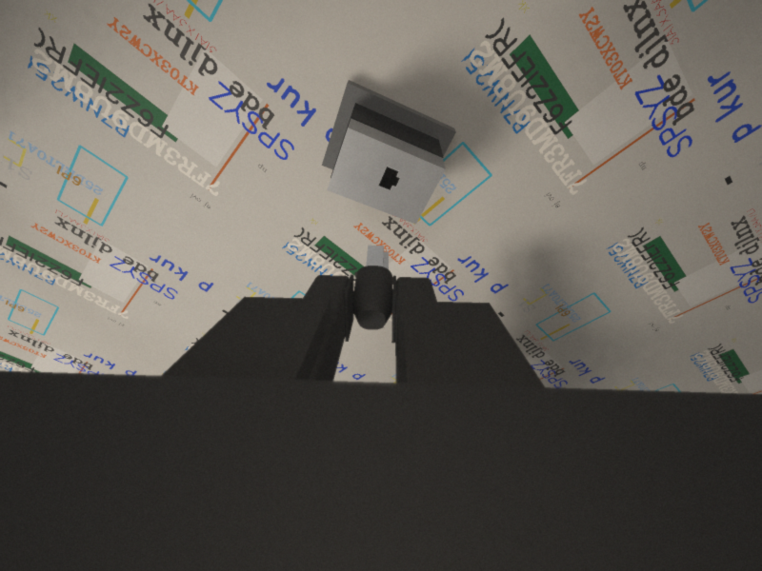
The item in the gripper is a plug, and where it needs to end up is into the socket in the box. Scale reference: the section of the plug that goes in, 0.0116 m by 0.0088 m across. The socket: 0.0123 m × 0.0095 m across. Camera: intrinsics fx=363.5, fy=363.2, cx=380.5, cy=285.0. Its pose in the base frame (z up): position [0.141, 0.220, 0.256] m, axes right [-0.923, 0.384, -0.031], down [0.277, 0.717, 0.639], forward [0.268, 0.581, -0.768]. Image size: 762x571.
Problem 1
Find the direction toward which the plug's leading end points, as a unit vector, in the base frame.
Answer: [-0.04, -0.09, -1.00]

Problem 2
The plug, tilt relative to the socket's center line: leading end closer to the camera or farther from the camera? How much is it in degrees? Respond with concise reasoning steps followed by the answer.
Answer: If it were straight, the plug would be seen about 35° from end-on
It's seen about 41° from end-on
Its tail end leans 41 - 35 = 6° farther from the camera, so its leading end points closer to the camera
Final answer: 6 degrees closer

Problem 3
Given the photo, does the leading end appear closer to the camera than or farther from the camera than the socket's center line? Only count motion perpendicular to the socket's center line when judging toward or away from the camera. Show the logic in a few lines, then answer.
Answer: Leading end at (376,255), socket at (388,178)
Gap along the axis ≈ 68.8 mm
Pushed straight in, it lands at (380,186)
Its miss has a component of 8.7 px farther from the camera
Scale that way ≈ 1.66 px/mm
Offset = 8.7 / 1.66 = 5.2 mm
Final answer: Farther

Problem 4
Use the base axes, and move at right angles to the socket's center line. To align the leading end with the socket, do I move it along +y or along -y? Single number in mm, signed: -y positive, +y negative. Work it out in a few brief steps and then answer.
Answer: Move right ≈ 4.0 mm, along [-0.90, 0.43, 0.00]
Move farther from the camera ≈ -5.3 mm, along [0.43, 0.90, 0.00]
y: 4.0 × 0.43 + -5.3 × 0.9 = -3.0 mm
Final answer: +3.0

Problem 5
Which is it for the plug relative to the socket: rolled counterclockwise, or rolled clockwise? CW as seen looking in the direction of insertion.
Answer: Counterclockwise

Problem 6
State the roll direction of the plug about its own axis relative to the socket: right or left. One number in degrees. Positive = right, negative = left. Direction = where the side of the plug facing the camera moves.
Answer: -22

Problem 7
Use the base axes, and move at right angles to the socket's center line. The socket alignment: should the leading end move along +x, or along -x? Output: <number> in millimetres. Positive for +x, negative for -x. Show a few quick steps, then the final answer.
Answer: Move right ≈ 4.0 mm, along [-0.90, 0.43, 0.00]
Move farther from the camera ≈ -5.3 mm, along [0.43, 0.90, 0.00]
x: 4.0 × -0.9 + -5.3 × 0.43 = -5.9 mm
Final answer: -5.9

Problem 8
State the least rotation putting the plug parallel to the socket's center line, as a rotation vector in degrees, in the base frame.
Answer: [5, -2, 0]

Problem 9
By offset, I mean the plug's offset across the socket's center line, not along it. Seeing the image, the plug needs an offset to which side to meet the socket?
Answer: The right

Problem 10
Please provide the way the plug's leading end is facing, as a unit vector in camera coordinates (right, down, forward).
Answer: [0.03, -0.71, 0.70]

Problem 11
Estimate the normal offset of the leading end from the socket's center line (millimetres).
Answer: 6.6
